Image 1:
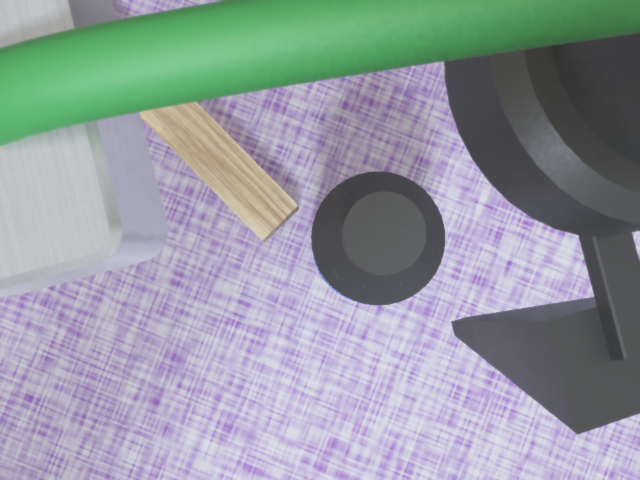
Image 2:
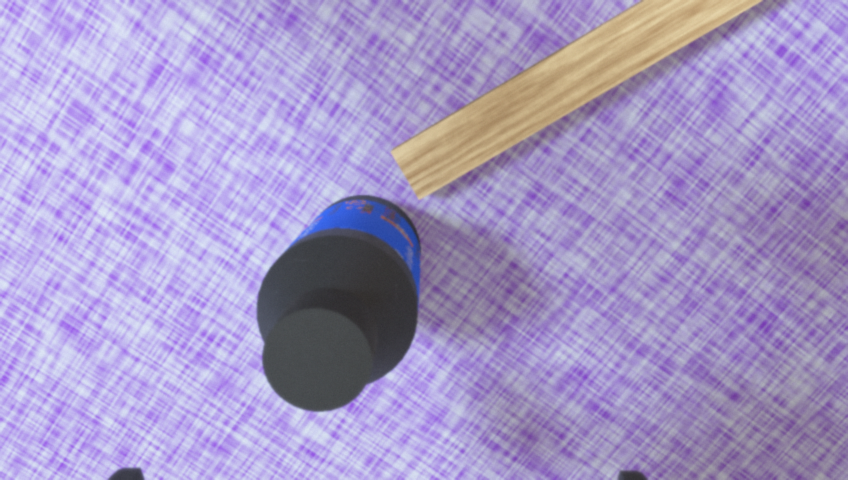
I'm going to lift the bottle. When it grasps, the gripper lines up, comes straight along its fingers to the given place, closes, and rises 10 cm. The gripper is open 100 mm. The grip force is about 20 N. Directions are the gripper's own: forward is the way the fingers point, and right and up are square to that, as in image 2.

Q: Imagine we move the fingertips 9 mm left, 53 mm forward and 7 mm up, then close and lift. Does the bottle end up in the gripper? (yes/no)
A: yes

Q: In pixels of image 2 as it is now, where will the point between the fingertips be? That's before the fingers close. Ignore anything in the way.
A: (357, 295)
